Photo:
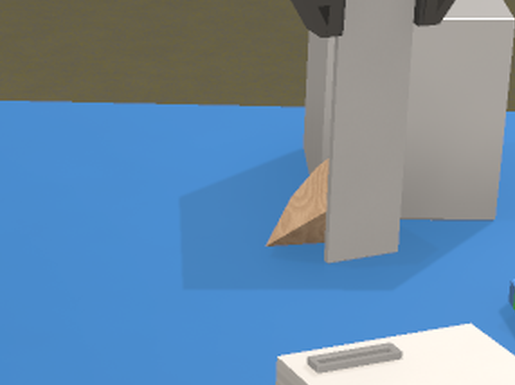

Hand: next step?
It's lined up and straight, so guide it straight in.
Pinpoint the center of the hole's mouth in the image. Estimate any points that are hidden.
(355, 354)
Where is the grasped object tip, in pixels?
(361, 256)
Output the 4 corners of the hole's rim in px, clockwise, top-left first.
(316, 358), (387, 346), (393, 350), (321, 362)
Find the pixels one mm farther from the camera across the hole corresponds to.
1.5
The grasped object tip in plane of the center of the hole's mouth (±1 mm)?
No
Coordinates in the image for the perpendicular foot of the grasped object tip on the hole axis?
(361, 256)
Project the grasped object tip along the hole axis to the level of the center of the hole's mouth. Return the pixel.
(354, 354)
